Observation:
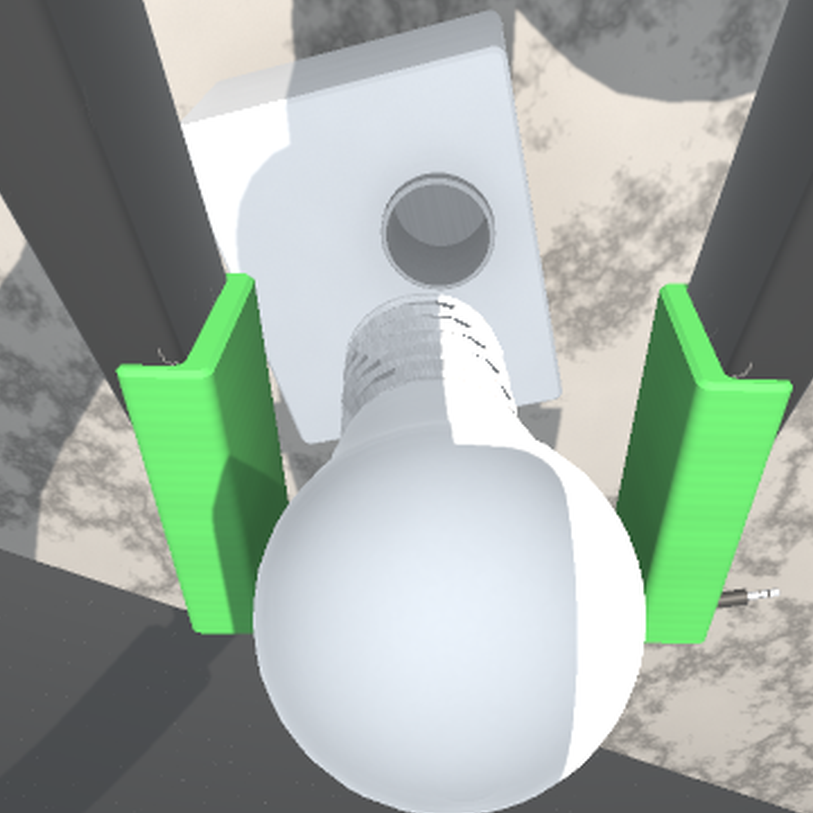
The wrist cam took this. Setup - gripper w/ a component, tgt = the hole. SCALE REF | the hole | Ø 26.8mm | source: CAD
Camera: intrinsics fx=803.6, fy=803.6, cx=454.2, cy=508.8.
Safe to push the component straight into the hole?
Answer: Not yet. Tilt the component's back end 6° left, pivoting on its leading end. Shift the component 1 mm right and 15 mm away from the camera. Then push it straight in.
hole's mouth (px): [438, 237]
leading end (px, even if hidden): [422, 362]
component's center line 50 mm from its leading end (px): [447, 588]
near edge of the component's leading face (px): [427, 295]
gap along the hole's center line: 88 mm
